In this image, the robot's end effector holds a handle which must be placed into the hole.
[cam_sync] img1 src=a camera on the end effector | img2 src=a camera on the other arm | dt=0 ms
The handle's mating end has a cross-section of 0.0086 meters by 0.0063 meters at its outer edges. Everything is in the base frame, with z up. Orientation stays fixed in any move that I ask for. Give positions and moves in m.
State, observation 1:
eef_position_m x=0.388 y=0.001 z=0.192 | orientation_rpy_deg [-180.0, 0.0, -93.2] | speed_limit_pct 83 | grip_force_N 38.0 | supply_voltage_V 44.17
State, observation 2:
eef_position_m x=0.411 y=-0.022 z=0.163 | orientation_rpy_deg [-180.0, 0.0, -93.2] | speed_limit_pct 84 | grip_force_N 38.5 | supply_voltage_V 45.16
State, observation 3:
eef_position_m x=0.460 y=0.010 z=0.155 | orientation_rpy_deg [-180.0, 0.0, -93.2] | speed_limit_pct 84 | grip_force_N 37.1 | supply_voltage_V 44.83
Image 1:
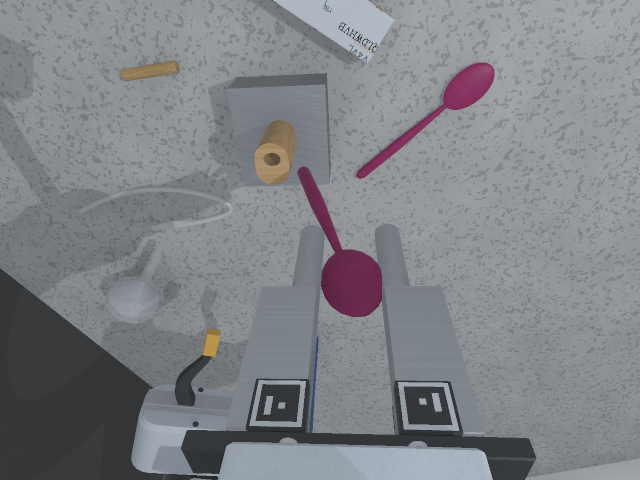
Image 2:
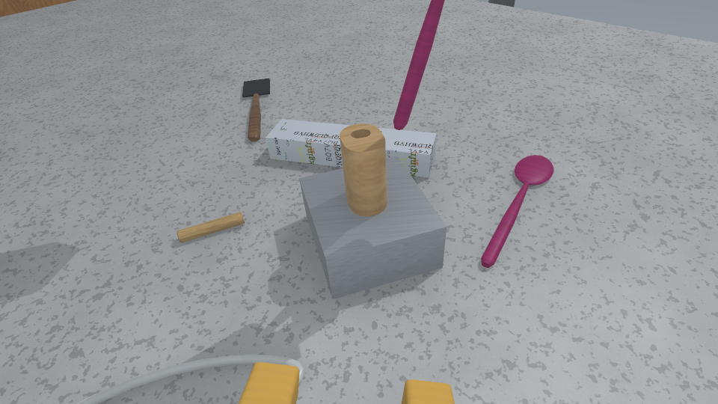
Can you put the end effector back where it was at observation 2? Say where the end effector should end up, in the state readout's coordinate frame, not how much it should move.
x=0.411 y=-0.022 z=0.163

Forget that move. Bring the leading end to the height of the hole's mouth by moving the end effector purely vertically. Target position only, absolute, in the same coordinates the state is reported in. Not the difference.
x=0.460 y=0.010 z=0.153

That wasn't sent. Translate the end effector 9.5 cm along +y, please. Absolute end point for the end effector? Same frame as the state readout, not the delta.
x=0.460 y=0.105 z=0.155
